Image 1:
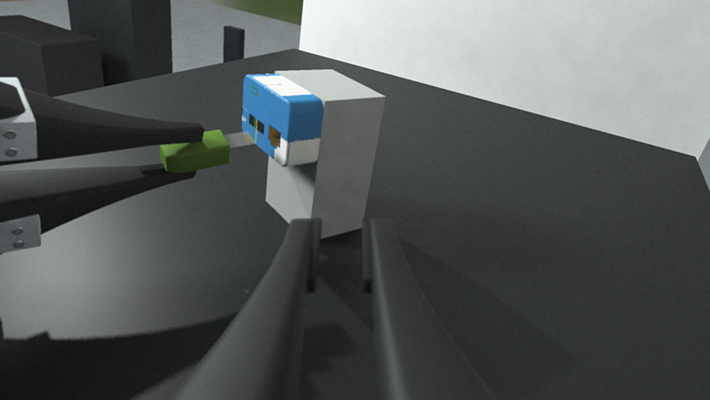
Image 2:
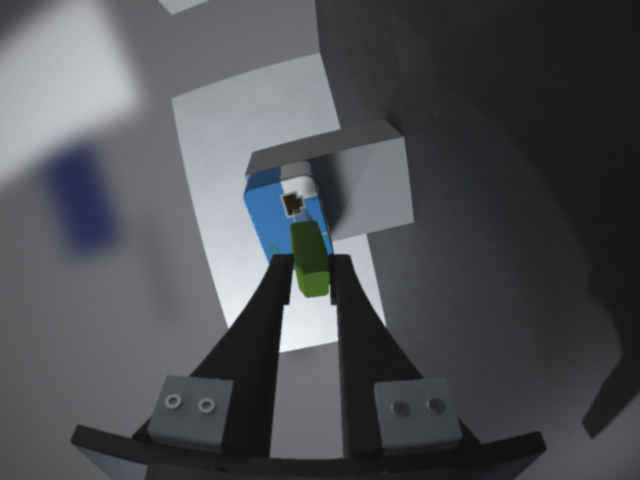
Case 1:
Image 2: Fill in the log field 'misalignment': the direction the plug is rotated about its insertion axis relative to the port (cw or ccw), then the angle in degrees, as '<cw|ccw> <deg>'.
cw 13
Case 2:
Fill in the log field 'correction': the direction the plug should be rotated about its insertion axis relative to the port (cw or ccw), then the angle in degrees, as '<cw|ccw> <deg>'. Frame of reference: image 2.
ccw 13
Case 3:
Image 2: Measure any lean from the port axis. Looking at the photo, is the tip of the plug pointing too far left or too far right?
It's pointing too far left.
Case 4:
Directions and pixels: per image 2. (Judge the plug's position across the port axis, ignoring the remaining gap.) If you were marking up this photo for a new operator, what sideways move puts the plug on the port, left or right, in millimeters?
Left, 4 mm
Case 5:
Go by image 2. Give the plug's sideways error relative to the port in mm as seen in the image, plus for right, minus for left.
+4 mm
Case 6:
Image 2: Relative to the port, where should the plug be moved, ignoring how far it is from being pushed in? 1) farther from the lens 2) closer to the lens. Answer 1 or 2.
2
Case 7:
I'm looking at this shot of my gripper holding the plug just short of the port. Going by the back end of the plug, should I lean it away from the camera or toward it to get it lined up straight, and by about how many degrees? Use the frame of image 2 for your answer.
Toward the camera, 3°
